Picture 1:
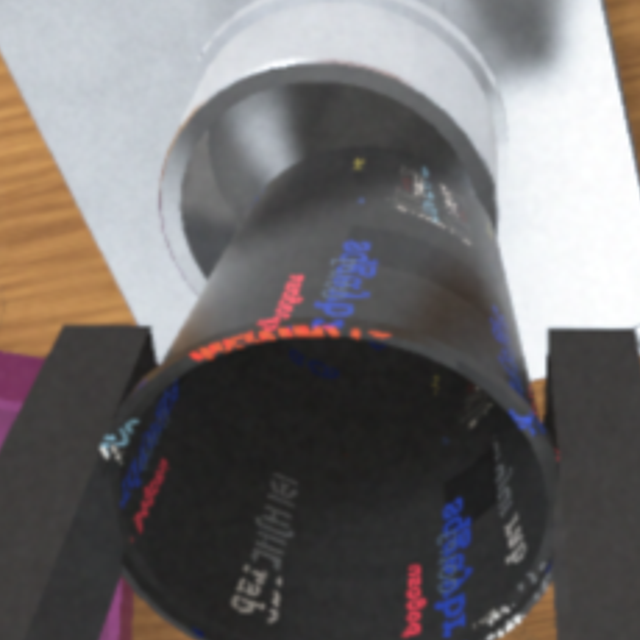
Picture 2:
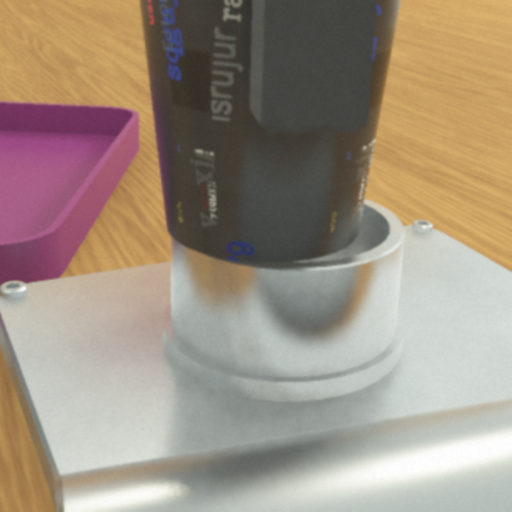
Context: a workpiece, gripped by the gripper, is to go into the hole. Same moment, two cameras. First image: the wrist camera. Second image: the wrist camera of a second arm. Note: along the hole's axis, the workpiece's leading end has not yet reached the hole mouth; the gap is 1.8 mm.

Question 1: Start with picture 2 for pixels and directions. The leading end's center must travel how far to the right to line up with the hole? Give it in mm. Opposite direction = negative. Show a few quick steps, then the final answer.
Leading end at (263, 224), hole at (289, 221)
Gap along the axis ≈ 1.8 mm
Pushed straight in, it lands at (263, 232)
Its miss has a component of 25.3 px to the left
Scale that way ≈ 4.42 px/mm
Offset = 25.3 / 4.42 = 5.7 mm
Final answer: +5.7
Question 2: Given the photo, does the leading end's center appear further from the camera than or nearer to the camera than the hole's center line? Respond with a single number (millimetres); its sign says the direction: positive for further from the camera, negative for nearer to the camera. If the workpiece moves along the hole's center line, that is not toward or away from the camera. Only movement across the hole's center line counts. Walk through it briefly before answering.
Picture 2: leading end at (263, 224), hole at (289, 221)
Picture 1: leading end at (370, 267), hole at (329, 222)
Let g be the gap along the axis, d the offset away from picture 2's camera, and s the offset to the right in picture 2
s ≈ -5.7 mm
In picture 2 it looks -1.0 mm out along the axis: 0.94 g + 0.35 d + 0.01 s = -1.0
In picture 1 it looks 7.8 mm across the axis (right is positive): -1.0 d - 0.05 s = 7.8
Solving: g = 1.8 mm, d = -7.5 mm
Final answer: -7.5
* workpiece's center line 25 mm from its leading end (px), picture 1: (357, 356)
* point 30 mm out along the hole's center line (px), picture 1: (307, 327)
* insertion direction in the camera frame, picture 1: [0.00, -0.58, 0.82]
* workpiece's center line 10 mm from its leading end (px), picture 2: (264, 181)
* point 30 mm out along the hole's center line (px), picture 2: (294, 92)
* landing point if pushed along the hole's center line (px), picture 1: (371, 261)
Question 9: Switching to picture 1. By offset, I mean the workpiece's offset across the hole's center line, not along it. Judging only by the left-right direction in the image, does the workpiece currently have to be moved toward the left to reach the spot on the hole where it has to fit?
Yes
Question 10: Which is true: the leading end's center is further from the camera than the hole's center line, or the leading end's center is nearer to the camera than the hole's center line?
further
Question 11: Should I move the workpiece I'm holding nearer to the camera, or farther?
I should move it nearer.
